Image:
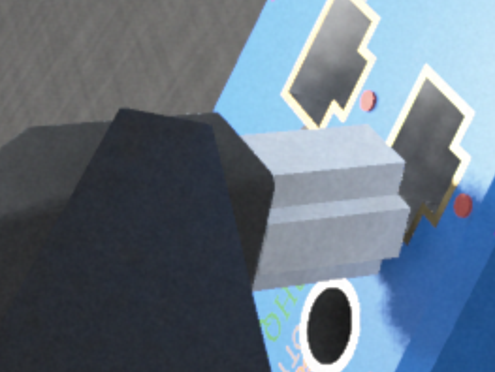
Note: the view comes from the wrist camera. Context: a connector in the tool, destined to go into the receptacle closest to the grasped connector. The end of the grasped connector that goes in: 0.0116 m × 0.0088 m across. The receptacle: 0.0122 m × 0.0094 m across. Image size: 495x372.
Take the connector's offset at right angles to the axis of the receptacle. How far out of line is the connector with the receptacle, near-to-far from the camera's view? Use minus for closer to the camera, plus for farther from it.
+2.5 mm
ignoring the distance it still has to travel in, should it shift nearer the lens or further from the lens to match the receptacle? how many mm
nearer the lens, 2.5 mm
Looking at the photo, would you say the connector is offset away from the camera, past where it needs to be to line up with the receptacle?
Yes
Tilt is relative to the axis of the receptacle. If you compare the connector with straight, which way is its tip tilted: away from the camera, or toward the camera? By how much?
Toward the camera, 3.9 degrees
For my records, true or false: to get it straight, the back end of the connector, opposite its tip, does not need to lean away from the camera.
True
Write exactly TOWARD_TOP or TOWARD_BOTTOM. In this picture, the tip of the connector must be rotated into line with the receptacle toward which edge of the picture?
TOWARD_BOTTOM
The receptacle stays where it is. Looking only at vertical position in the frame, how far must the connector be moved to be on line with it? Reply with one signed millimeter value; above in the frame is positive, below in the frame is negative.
+4.7 mm
